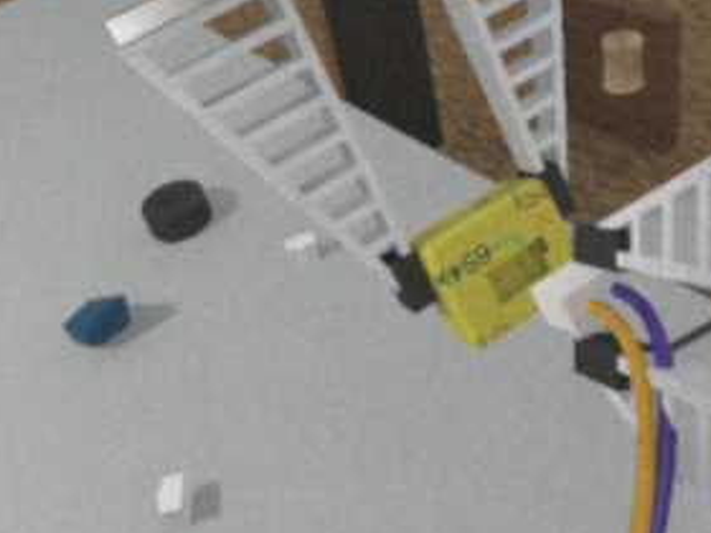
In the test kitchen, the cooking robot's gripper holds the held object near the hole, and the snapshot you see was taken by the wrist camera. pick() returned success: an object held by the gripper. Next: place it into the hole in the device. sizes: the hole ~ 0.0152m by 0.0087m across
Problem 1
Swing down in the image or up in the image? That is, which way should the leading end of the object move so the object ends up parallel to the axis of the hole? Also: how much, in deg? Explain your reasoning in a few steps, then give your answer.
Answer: Leading end at [566, 286]
10 mm back along its center line: [592, 294]
If it were straight, that would be at [592, 294]
The difference has a component of 0.1 px down in the image
At about 5.13 px/mm, that's 0.1 / 5.13 = 0.0 mm
Its back end leans asin(0.0 / 10) = 0° that way
=> 0°
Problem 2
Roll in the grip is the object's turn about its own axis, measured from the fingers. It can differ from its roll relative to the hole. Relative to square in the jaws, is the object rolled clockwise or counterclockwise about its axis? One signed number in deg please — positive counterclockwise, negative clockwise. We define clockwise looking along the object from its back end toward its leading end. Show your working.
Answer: Across its leading end, its midline runs from [538, 306] to [594, 268]
Square in the fingers, that would run from [533, 288] to [598, 285]
So it's rolled about 29° counterclockwise
=> 29
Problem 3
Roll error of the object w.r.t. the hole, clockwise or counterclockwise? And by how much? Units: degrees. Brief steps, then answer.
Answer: Across its leading end, its midline runs from [538, 306] to [594, 268]
Matched to the hole, that would run from [538, 306] to [594, 268]
So it's rolled about 0°
=> 0°
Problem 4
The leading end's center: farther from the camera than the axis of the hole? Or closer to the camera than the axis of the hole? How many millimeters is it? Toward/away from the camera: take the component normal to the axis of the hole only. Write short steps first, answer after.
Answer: Leading end at [566, 286], hole at [518, 273]
Gap along the axis ≈ 22.6 mm
Pushed straight in, it lands at [518, 273]
Its miss has a component of 0.3 px closer to the camera
Scale that way ≈ 3.87 px/mm
Offset = 0.3 / 3.87 = 0.1 mm
=> 0.1 mm closer
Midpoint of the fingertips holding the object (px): [593, 297]
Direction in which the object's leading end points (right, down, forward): [-0.29, 0.00, 0.96]
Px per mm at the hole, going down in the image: 4.3
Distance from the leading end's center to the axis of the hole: 0.1 mm
